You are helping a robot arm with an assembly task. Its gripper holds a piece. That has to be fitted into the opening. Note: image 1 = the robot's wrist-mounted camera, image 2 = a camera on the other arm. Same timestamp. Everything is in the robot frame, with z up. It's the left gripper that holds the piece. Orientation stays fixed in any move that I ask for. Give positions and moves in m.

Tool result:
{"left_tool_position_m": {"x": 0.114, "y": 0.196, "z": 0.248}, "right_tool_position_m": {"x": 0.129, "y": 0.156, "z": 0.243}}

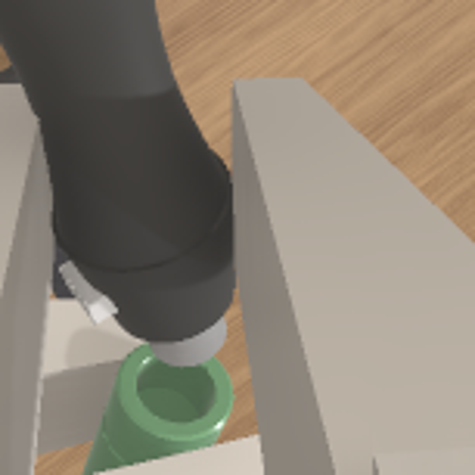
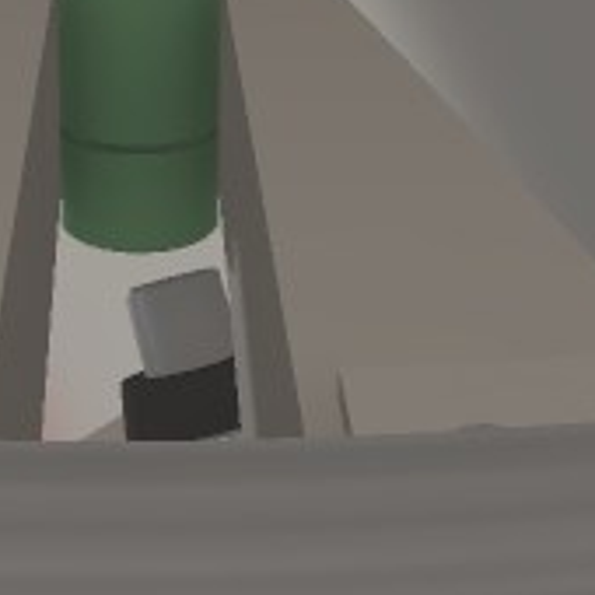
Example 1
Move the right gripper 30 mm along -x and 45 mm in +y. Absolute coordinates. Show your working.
Now at {"x": 0.129, "y": 0.156, "z": 0.243}
Move by {"x": -0.030, "y": 0.045, "z": 0.000}
x: 0.129 - 0.030 = 0.099
y: 0.156 + 0.045 = 0.201
z: 0.243 + 0.000 = 0.243
Answer: {"x": 0.099, "y": 0.201, "z": 0.243}
